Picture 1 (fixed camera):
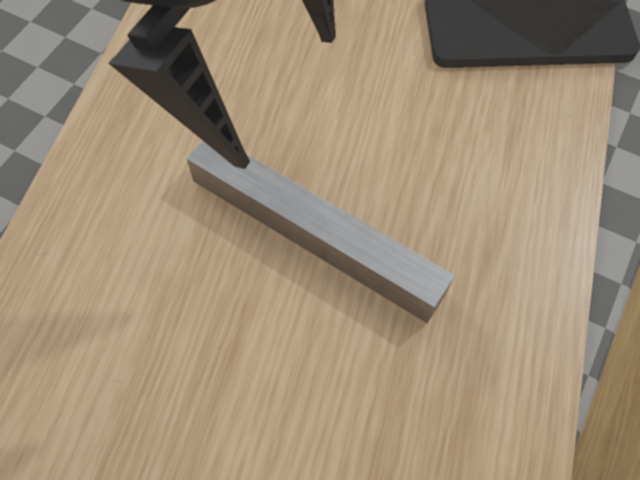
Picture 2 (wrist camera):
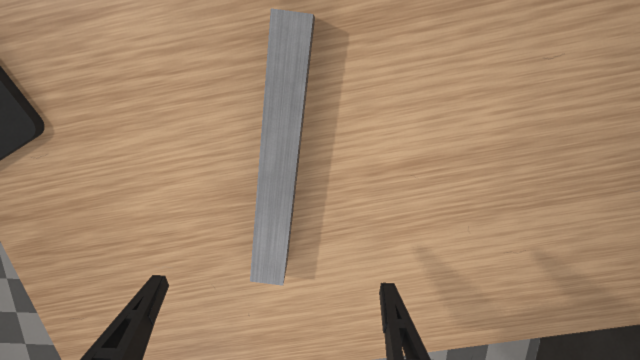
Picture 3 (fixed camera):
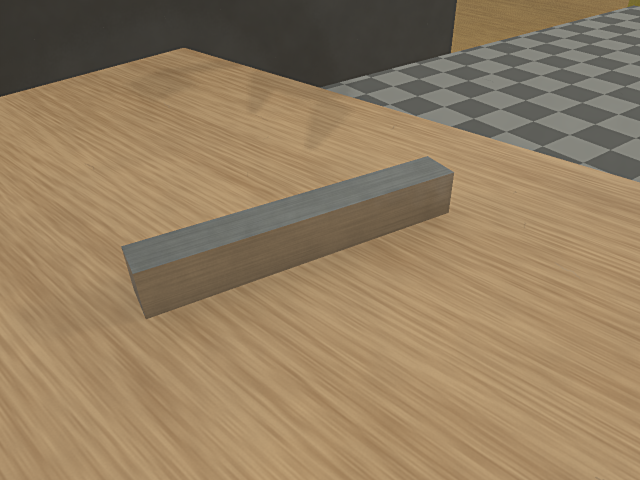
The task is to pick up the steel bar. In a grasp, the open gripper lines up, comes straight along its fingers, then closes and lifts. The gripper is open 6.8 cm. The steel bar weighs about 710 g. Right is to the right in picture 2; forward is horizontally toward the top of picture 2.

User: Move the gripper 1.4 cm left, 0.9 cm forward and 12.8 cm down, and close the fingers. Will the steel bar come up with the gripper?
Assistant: Yes.

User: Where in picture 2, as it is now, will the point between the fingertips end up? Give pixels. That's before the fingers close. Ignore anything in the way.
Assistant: (278, 151)
